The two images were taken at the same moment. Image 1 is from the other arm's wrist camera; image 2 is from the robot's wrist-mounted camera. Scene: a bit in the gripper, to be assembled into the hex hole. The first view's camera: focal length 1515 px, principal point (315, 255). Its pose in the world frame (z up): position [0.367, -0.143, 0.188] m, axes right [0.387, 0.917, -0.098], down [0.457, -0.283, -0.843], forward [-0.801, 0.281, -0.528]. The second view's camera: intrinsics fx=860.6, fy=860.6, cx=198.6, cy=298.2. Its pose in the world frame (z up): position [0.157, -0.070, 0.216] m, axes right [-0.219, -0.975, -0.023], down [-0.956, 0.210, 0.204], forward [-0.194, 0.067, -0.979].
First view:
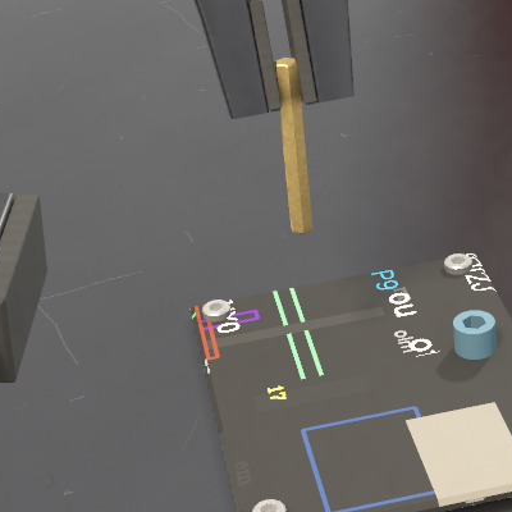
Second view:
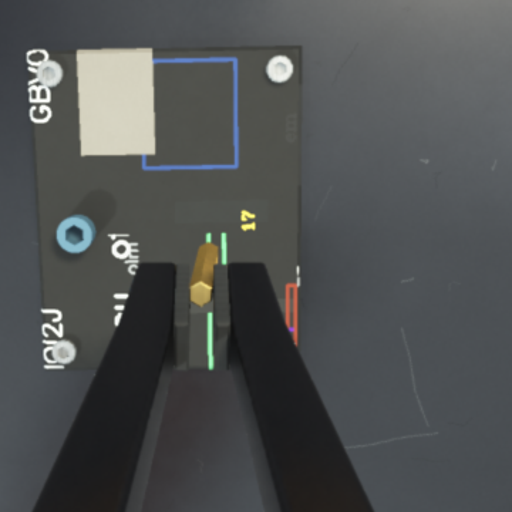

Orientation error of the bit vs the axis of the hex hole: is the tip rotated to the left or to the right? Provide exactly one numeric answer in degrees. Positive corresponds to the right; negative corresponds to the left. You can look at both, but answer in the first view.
-1
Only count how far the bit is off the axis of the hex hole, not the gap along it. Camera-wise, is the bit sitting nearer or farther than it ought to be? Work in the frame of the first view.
nearer
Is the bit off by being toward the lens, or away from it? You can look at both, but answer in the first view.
Toward the lens, 6.1 mm.
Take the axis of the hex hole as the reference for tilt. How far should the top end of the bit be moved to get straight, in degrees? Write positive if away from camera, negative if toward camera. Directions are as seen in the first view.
-4°
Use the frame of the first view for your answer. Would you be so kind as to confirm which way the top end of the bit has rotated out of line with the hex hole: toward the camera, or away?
Away
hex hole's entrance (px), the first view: (474, 322)
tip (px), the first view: (301, 229)
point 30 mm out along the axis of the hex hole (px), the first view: (467, 195)
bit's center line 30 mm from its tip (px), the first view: (288, 83)
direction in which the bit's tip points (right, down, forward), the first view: [0.08, 0.88, 0.47]
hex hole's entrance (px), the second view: (74, 235)
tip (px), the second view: (208, 252)
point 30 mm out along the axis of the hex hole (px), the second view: (50, 254)
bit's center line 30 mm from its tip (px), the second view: (201, 288)
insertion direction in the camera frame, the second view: [0.02, -0.20, 0.98]
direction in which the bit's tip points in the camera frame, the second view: [0.05, -0.26, 0.96]
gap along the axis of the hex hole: 29.2 mm
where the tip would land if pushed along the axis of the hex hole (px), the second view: (210, 233)
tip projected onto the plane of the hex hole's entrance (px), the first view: (316, 352)
